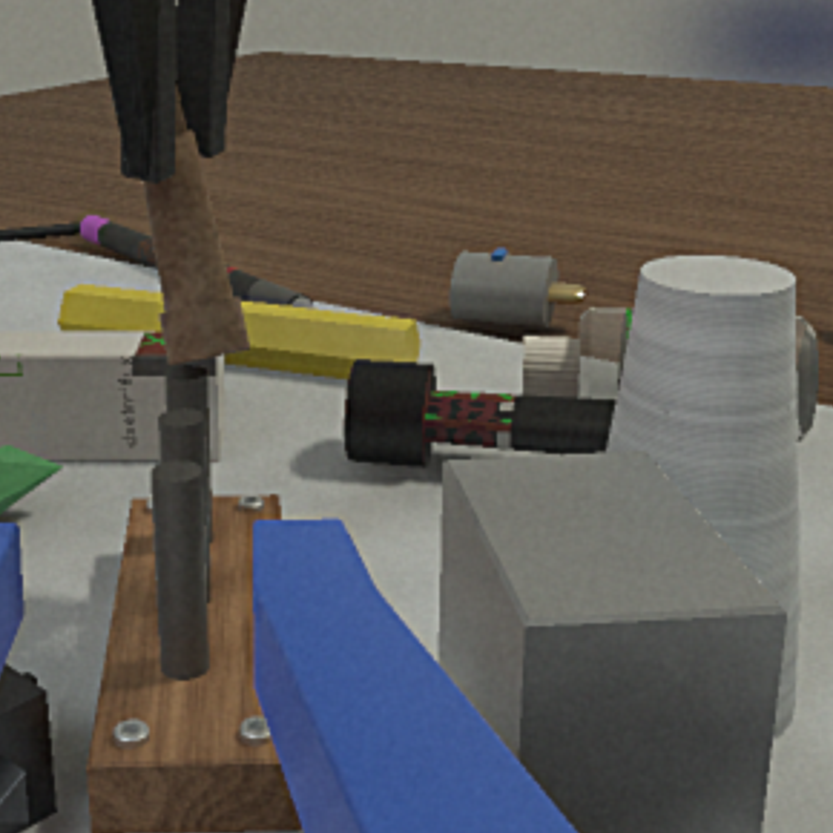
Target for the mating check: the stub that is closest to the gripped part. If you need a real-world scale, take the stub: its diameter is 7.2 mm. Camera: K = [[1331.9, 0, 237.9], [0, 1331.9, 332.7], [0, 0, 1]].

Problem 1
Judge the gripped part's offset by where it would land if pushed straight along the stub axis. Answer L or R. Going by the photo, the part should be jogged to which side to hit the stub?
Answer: L
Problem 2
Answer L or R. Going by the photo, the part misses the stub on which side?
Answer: R
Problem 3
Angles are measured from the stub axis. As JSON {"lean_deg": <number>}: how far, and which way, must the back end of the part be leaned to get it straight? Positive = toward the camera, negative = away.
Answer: {"lean_deg": 19}
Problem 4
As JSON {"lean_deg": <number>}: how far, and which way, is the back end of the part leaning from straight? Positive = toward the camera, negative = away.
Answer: {"lean_deg": -19}
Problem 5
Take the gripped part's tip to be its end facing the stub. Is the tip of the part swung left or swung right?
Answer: It's swung right.
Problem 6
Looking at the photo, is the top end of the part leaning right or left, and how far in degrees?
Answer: Left, 9°
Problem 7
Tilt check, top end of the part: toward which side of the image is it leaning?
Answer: Left
